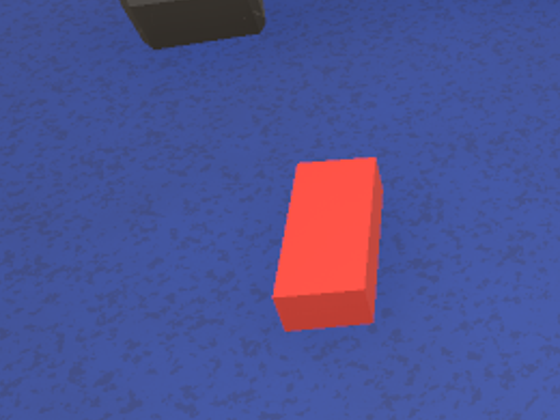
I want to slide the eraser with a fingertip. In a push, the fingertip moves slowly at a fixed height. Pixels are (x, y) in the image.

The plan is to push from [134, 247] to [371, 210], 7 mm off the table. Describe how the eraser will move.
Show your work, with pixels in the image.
In the image, it goes mostly right.
The center of mass is at [333, 238].
The push's line passes above the center of mass.
Pushing right, above the center of mass, turns it clockwise.
Answer: It slides, and turns clockwise by about 45° (seen from above).
